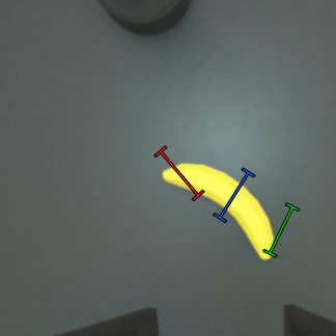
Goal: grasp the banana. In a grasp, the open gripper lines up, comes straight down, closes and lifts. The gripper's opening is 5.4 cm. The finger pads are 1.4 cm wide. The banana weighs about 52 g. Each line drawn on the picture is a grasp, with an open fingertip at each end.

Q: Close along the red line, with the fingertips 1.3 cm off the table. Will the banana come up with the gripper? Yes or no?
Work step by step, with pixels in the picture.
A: Open fingertips: (160, 151) and (198, 195)
Way in: a finger hits the banana at (202, 191).
Answer: No
